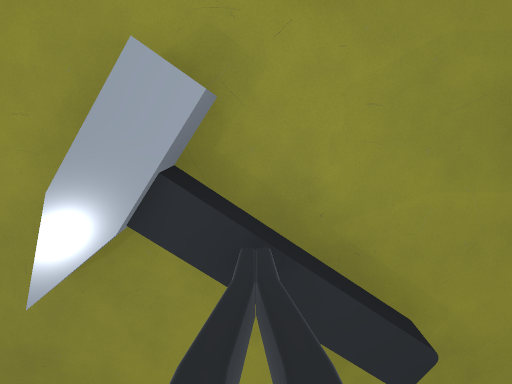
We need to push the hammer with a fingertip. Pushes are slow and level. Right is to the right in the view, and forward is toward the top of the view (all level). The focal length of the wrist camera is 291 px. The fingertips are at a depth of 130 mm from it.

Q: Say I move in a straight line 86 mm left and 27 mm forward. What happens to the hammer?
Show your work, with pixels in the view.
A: The push goes from (255, 265) to (53, 206).
In the view, it goes mostly left.
The center of mass is at (137, 178). Projected to the push's height, it's at (126, 183).
The push's line passes below the center of mass.
Pushing left, below the center of mass, turns it clockwise.
Answer: It slides, and turns clockwise by about 35° (seen from above).
